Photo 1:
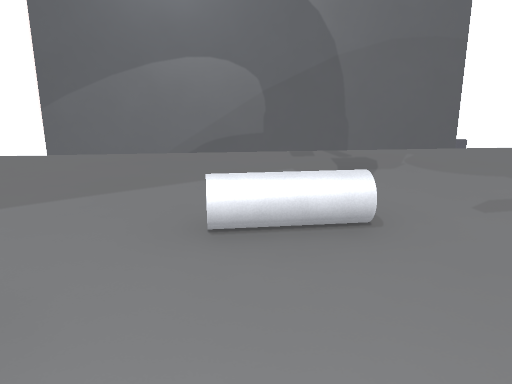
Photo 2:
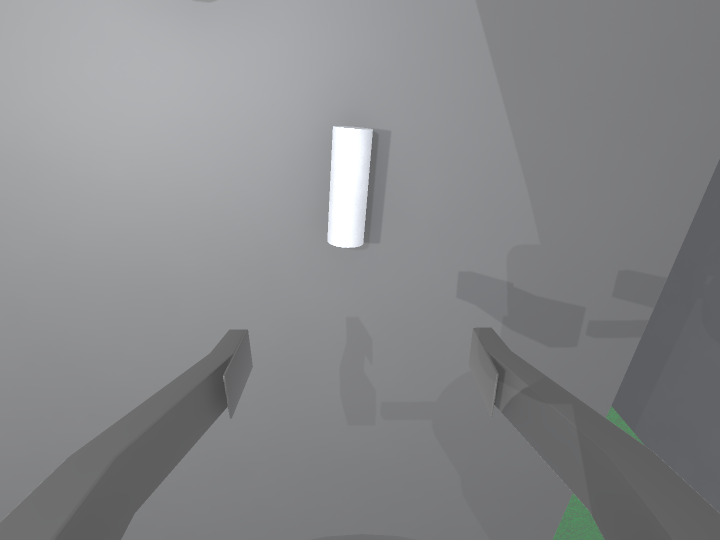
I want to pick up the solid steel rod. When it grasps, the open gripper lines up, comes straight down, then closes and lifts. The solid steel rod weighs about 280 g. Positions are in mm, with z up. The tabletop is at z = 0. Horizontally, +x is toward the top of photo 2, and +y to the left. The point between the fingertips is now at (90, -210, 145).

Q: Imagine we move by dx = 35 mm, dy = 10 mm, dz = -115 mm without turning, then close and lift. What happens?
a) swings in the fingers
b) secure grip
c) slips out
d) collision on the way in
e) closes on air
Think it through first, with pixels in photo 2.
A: Open fingertips: (275, 193) and (411, 192)
Their height above the table: 30 mm
Way in: clear.
Between the pads: nothing. They close 5 mm short of it.
Answer: e
